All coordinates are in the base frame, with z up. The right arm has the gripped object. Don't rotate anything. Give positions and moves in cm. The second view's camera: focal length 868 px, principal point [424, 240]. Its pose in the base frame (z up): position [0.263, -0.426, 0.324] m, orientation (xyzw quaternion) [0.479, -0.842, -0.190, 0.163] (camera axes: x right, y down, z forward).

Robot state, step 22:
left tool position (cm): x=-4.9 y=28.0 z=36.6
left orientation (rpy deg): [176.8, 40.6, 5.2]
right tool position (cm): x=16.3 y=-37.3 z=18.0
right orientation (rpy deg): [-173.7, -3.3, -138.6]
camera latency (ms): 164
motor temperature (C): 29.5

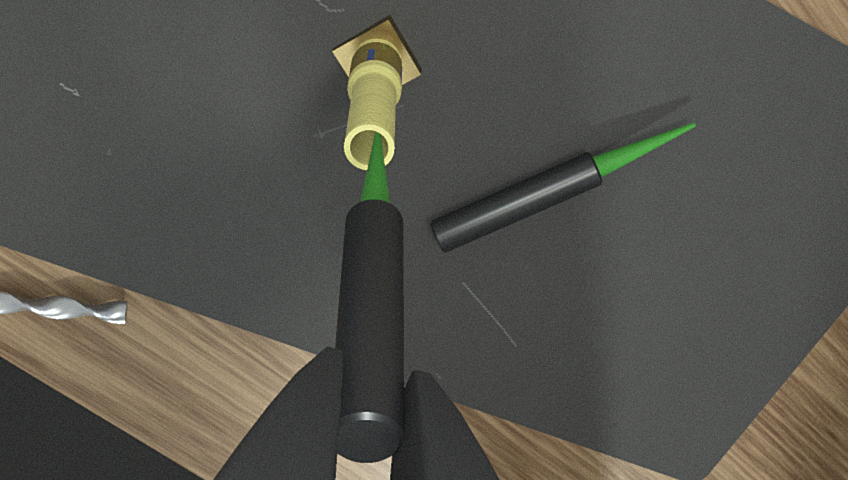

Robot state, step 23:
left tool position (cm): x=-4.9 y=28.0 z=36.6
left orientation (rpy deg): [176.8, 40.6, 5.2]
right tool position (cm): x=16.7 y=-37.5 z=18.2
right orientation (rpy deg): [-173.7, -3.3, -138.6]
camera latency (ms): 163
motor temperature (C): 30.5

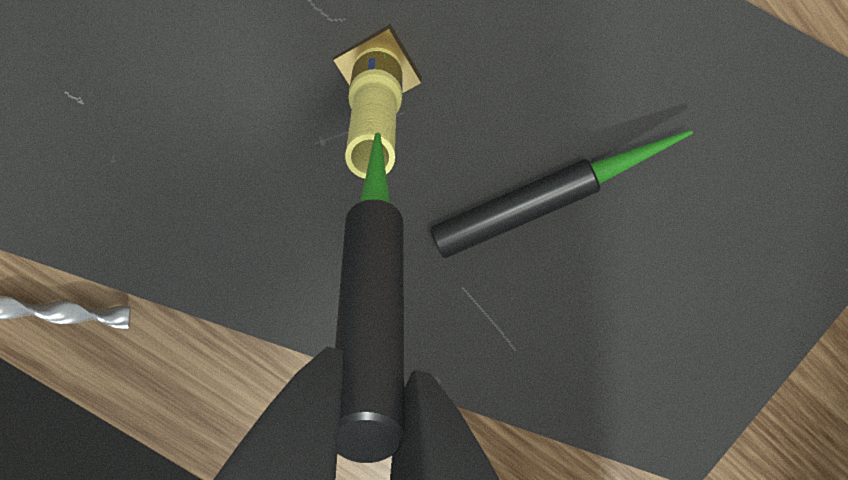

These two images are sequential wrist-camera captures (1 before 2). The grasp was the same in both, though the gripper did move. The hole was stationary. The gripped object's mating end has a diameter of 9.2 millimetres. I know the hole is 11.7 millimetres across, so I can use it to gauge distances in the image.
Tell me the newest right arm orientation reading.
[-173.7, -3.3, -138.6]
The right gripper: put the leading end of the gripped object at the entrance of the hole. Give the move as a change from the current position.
x=-0.8 y=0.7 z=-0.7
